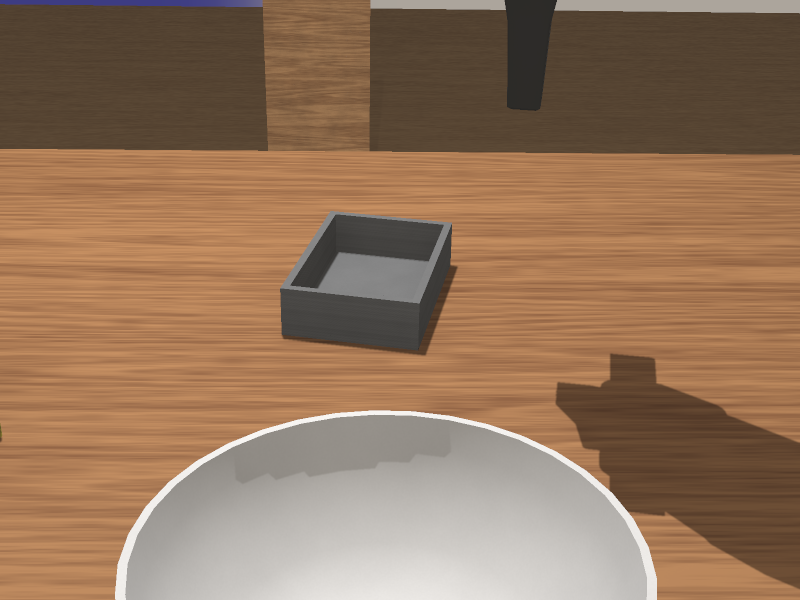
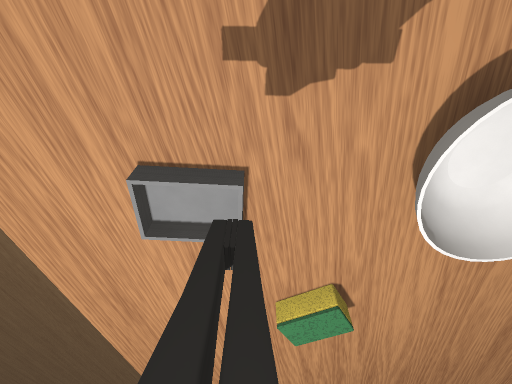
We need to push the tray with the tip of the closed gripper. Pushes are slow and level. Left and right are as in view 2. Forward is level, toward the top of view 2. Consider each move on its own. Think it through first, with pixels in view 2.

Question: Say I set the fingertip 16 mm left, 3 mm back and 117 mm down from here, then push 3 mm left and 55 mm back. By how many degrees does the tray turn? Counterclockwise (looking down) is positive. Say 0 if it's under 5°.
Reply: Center of mass: (192, 203)
Path: (225, 135) to (225, 191)
Looking along the push, its line passes 34 mm left of the center of mass.
Pushing on the left turns it clockwise.
Answer: -15

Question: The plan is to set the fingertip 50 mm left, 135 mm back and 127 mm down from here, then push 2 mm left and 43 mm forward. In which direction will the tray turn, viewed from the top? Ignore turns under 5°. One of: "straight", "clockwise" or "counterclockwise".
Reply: Center of mass: (192, 203)
Path: (203, 241) to (197, 212)
Looking along the push, its line passes 1 mm right of the center of mass.
That leaves almost no lever to turn it.
Answer: straight

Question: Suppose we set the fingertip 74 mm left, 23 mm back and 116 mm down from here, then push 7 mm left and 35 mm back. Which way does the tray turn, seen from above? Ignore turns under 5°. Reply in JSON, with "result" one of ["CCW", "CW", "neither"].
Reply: Center of mass: (192, 203)
Path: (159, 157) to (159, 191)
Looking along the push, its line passes 30 mm right of the center of mass.
Pushing on the right turns it counterclockwise.
Answer: {"result": "CCW"}
